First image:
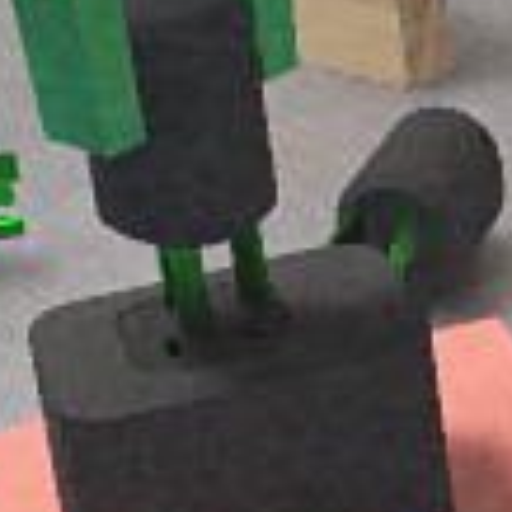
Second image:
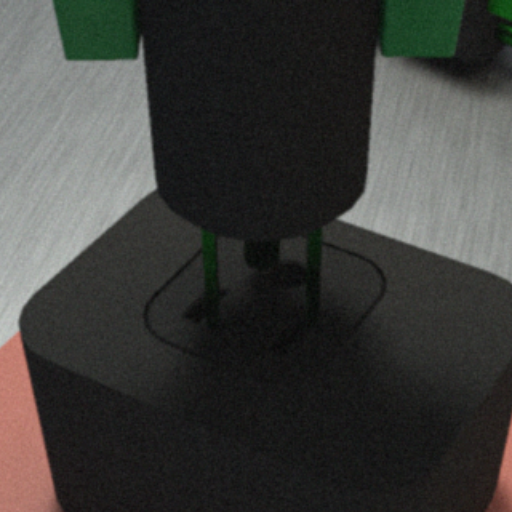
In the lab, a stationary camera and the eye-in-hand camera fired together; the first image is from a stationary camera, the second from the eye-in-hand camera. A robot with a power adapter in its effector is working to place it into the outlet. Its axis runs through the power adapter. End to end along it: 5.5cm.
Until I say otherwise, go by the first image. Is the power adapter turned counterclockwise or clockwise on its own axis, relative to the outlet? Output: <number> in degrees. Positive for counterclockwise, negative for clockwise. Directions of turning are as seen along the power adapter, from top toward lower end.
32

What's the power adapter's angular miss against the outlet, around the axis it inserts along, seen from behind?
32 degrees counterclockwise

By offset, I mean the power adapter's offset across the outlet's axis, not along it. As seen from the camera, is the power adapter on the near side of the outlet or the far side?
near

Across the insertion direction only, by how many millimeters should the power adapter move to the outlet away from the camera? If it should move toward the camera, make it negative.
+1.1 mm
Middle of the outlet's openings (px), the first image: (205, 325)
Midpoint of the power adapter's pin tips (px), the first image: (205, 315)
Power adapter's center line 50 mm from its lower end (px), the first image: (158, 23)
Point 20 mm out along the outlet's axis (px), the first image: (187, 211)
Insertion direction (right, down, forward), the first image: [0.13, 0.93, 0.34]
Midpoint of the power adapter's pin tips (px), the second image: (262, 289)
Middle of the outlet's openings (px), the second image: (266, 297)
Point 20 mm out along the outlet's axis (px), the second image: (265, 168)
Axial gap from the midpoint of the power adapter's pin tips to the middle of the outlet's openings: 0.22 cm
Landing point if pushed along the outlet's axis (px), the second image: (262, 302)
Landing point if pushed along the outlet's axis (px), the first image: (207, 328)

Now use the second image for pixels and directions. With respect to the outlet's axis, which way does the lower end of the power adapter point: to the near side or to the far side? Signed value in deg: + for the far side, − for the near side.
0

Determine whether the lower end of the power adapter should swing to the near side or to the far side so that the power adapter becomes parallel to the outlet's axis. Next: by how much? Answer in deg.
0 degrees

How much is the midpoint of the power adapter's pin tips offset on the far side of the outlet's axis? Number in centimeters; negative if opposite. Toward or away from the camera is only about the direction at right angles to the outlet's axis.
-0.10
